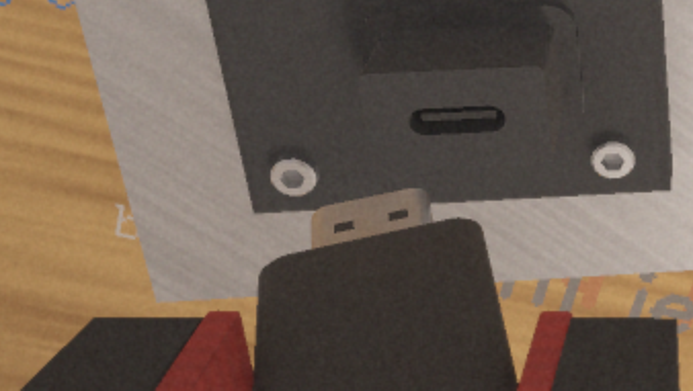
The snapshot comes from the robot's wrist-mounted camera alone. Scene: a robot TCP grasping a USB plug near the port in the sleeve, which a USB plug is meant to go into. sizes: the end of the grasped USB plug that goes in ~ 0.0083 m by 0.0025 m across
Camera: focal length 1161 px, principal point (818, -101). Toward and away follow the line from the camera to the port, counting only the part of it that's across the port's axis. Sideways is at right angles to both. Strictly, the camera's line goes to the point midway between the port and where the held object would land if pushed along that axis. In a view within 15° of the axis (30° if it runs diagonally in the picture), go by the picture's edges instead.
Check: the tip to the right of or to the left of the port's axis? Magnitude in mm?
3.7 mm left
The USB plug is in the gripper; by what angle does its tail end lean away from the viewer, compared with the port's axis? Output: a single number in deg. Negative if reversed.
-8
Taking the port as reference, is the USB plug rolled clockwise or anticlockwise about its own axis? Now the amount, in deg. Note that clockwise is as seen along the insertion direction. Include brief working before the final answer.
Across its tip, its midline runs from (311, 221) to (428, 196)
Matched to the port, that would run from (311, 222) to (428, 196)
So it's rolled about 1° clockwise
Answer: 1° clockwise
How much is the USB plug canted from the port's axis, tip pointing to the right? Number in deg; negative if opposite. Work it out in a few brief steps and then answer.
Tip at (371, 209)
10 mm back along its center line: (378, 293)
If it were straight, that would be at (330, 301)
The difference has a component of 42.3 px to the right
At about 15.48 px/mm, that's 42.3 / 15.48 = 2.7 mm
Its tail end leans asin(2.7 / 10) = 16° that way, so its tip points to the left
Answer: -16
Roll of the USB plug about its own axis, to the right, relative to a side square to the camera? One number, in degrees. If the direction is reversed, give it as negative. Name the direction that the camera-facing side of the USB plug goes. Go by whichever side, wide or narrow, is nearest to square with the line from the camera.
-3
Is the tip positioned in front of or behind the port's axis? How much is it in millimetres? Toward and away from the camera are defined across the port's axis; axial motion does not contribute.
2.7 mm in front
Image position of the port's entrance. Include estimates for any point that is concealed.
(457, 120)
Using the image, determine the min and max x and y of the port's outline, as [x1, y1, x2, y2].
[408, 105, 505, 135]
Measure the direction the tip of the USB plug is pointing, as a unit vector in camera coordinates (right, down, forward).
[-0.38, -0.34, 0.86]
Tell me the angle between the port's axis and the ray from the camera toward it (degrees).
34
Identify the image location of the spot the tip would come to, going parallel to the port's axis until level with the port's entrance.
(426, 83)
